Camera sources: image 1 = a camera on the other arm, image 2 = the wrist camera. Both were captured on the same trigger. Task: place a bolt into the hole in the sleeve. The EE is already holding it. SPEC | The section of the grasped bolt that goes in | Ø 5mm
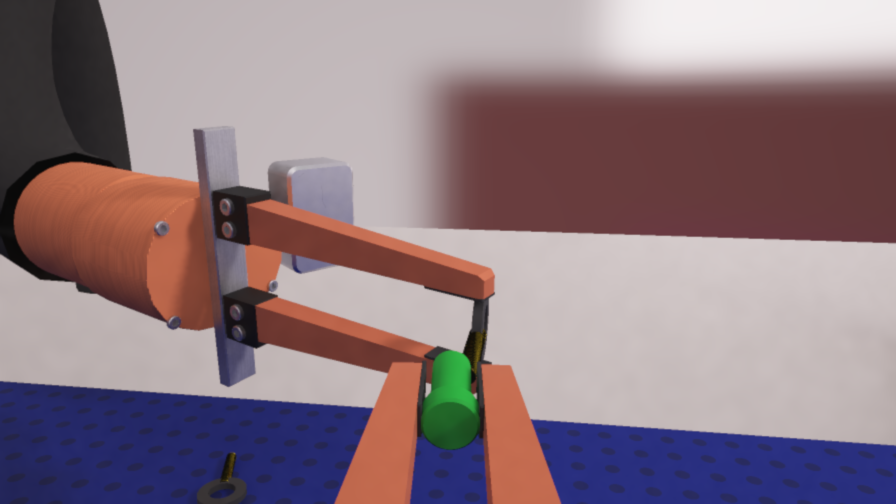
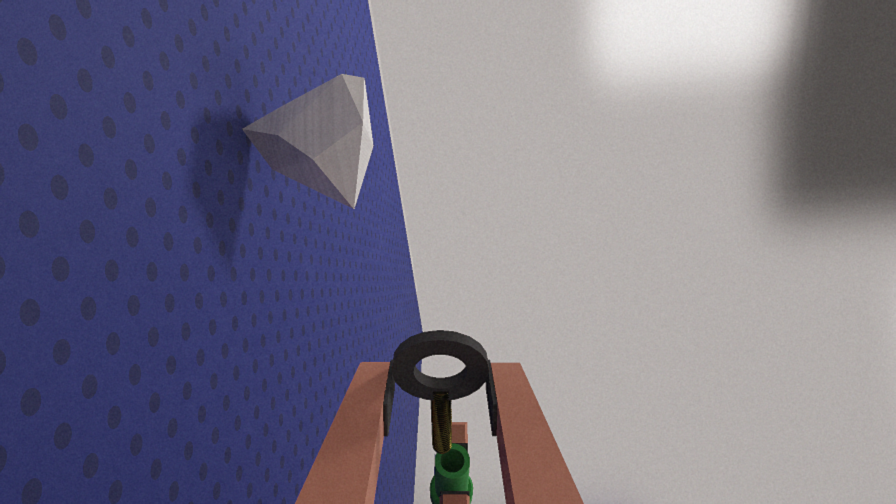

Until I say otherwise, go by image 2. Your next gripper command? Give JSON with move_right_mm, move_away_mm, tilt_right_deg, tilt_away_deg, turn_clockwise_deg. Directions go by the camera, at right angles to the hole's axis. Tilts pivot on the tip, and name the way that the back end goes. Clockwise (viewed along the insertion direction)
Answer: {"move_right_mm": 2.7, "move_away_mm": -3.5, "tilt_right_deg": 1, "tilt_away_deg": -8, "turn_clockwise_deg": 0}
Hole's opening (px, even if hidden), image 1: (451, 367)
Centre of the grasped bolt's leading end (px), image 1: (466, 376)
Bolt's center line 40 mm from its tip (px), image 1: (483, 313)
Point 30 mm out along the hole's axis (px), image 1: (452, 316)
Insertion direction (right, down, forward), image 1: [-0.02, 0.30, -0.96]
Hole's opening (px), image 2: (452, 460)
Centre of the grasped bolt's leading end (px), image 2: (441, 445)
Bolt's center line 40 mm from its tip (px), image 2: (439, 340)
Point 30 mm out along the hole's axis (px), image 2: (454, 404)
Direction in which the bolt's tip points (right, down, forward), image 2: [0.00, 0.76, 0.65]
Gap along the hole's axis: 0.8 mm
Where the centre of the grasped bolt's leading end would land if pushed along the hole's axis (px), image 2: (441, 447)
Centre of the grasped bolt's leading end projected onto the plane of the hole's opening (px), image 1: (466, 377)

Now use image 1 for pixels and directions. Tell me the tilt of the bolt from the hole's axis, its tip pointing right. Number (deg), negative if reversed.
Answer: -8

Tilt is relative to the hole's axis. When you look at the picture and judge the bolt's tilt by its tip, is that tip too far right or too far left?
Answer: The tip is too far left.

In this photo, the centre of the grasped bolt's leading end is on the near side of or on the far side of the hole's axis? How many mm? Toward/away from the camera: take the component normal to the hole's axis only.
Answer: Far side, 2.7 mm

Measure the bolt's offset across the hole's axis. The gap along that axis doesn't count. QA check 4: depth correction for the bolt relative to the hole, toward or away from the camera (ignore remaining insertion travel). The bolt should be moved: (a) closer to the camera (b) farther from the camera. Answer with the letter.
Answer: a
